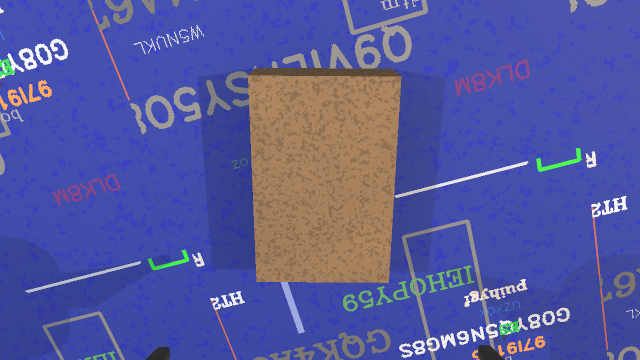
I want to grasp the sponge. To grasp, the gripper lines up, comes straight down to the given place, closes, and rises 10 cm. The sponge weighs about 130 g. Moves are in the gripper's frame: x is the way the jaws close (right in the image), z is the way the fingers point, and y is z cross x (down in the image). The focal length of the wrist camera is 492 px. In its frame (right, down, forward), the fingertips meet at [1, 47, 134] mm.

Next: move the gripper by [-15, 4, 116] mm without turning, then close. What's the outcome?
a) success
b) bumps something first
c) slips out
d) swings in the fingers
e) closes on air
b

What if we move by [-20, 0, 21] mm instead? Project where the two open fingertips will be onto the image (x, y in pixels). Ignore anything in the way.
[124, 307] and [391, 305]

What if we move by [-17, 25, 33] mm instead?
[157, 350] and [395, 349]

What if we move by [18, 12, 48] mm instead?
[259, 294] and [484, 293]
